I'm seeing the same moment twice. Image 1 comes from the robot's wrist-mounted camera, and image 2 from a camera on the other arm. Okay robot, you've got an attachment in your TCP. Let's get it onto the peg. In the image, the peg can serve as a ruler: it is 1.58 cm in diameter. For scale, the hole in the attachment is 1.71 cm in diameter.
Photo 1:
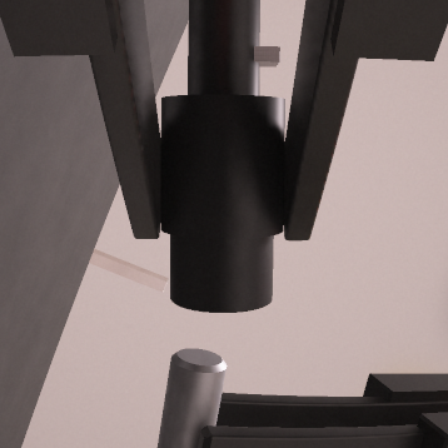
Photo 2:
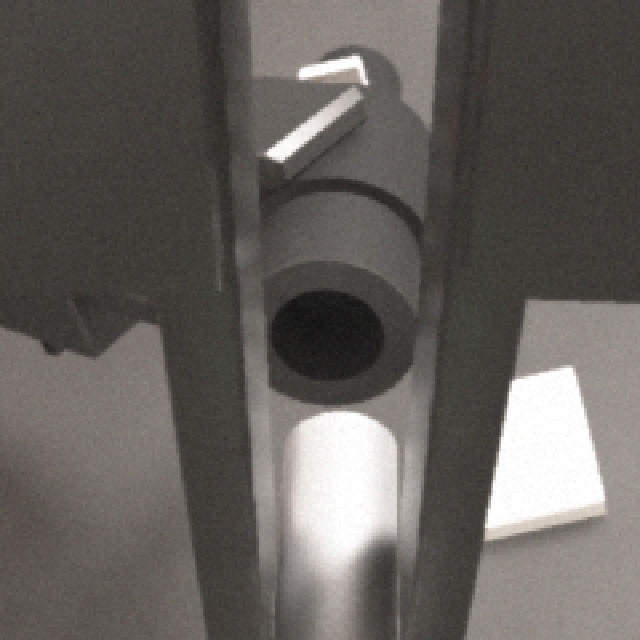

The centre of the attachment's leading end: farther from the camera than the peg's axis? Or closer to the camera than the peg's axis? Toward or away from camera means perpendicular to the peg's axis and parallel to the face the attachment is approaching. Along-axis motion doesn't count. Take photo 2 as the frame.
closer

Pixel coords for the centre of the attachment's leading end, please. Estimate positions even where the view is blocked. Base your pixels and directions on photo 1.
x=221, y=298

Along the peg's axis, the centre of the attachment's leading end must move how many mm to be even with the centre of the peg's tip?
18 mm

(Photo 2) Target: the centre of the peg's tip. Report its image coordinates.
x=340, y=442

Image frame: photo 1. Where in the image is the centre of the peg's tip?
x=199, y=356

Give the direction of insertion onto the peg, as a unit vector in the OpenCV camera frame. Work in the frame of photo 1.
[-0.17, 0.99, 0.02]

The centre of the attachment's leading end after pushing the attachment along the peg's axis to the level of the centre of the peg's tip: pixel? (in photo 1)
x=210, y=360

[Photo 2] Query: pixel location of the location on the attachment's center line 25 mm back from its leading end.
x=337, y=246

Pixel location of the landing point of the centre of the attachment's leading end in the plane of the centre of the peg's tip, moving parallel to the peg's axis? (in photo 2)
x=323, y=430

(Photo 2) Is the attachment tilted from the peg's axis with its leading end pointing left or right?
left

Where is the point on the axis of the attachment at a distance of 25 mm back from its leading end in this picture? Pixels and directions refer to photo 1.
x=222, y=207

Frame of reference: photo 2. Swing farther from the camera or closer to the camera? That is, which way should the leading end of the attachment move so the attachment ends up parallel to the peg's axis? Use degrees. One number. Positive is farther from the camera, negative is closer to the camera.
9

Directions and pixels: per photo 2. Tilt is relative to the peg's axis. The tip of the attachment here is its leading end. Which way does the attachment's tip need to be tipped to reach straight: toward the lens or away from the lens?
Away from the lens, by 9°.

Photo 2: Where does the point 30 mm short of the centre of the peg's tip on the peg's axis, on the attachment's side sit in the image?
x=344, y=294

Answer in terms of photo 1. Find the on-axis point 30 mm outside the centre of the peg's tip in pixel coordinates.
x=217, y=254

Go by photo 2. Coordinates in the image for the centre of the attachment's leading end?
x=327, y=336
